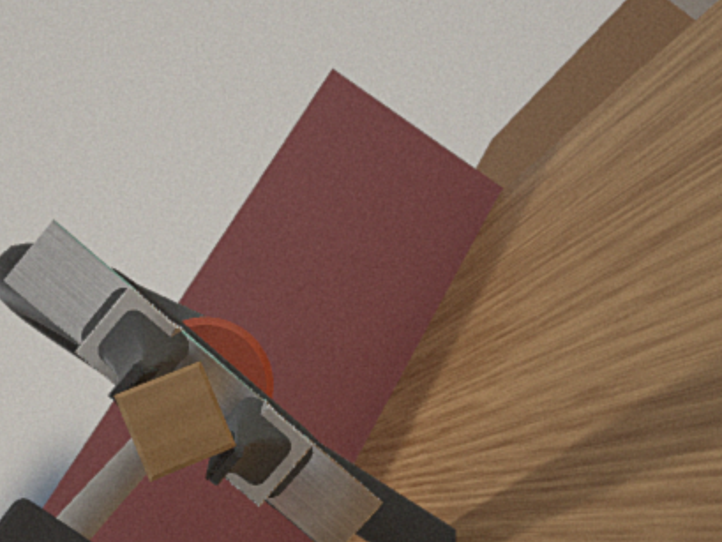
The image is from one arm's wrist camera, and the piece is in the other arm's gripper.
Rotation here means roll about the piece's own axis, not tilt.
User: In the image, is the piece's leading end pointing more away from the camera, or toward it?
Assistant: toward
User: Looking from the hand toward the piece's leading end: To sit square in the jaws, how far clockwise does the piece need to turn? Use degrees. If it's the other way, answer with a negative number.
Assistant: 27
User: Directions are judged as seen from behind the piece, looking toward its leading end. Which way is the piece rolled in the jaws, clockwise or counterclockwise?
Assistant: counterclockwise
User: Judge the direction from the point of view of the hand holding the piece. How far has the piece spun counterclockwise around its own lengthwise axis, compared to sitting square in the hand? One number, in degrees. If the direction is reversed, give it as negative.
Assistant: 27
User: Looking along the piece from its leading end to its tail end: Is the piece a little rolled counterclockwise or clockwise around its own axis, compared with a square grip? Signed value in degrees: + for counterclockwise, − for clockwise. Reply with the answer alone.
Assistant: -27
